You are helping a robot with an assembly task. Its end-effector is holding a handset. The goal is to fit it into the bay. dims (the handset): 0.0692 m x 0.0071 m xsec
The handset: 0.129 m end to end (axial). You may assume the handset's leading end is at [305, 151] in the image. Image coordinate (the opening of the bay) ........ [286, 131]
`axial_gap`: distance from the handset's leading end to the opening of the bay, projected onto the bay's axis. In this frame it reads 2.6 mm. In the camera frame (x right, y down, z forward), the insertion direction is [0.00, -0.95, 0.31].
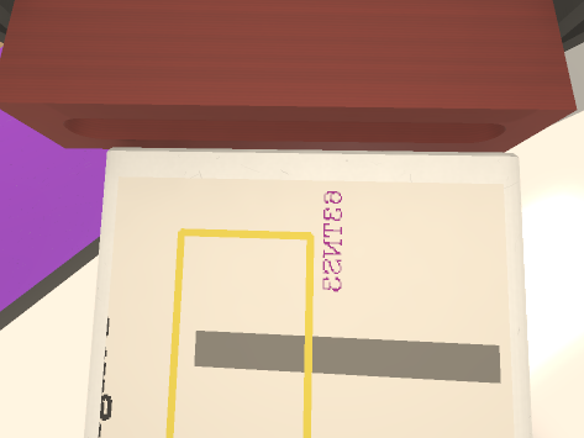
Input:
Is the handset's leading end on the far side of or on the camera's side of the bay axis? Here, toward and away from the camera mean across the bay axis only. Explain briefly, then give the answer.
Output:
Leading end at [305, 151], bay at [286, 131]
Gap along the axis ≈ 2.6 mm
Pushed straight in, it lands at [305, 137]
Its miss has a component of 5.6 px away from the camera
Scale that way ≈ 1.95 px/mm
Offset = 5.6 / 1.95 = 2.9 mm
So: far side

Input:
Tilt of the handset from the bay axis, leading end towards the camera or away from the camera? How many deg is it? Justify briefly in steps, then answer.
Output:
If it were straight, the handset would be seen about 73° from end-on
It's seen about 84° from end-on
Its back end leans 84 - 73 = 11° away from the camera, so its leading end points towards the camera
So: 11° towards

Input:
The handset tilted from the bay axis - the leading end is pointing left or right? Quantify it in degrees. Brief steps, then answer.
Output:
Leading end at [305, 151]
30 mm back along its center line: [302, 336]
If it were straight, that would be at [306, 344]
The difference has a component of 3.6 px left
At about 6.44 px/mm, that's 3.6 / 6.44 = 0.6 mm
Its back end leans asin(0.6 / 30) = 1° that way, so its leading end points right
So: 1° right

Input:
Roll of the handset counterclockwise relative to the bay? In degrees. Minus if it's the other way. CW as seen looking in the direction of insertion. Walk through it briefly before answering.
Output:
Across its leading end, its midline runs from [117, 149] to [508, 154]
Matched to the bay, that would run from [108, 147] to [499, 156]
So it's rolled about 6° counterclockwise
So: 6

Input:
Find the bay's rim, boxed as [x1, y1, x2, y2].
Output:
[63, 118, 504, 143]

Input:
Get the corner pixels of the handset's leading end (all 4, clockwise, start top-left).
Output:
[109, 147], [516, 152], [501, 156], [125, 151]

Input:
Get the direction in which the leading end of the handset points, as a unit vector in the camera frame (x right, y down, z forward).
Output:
[0.02, -0.99, 0.13]
